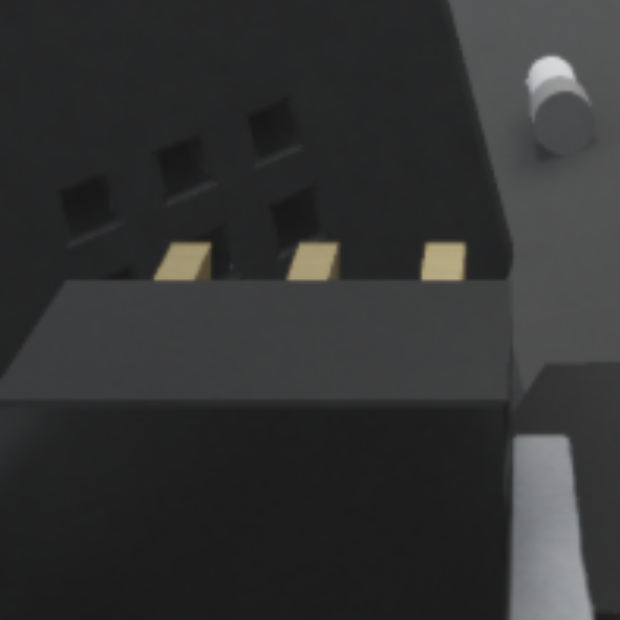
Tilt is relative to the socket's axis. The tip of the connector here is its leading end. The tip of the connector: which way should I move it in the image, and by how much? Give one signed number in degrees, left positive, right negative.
24°
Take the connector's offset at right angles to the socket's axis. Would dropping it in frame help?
Yes
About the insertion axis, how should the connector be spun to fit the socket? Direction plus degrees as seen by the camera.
CCW 14°
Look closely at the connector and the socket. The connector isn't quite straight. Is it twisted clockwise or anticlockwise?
clockwise
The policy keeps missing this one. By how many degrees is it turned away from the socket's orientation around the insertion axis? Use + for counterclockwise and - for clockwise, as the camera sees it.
-14°
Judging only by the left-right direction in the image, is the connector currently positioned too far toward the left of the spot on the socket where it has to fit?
No
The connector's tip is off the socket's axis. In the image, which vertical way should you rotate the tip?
Down
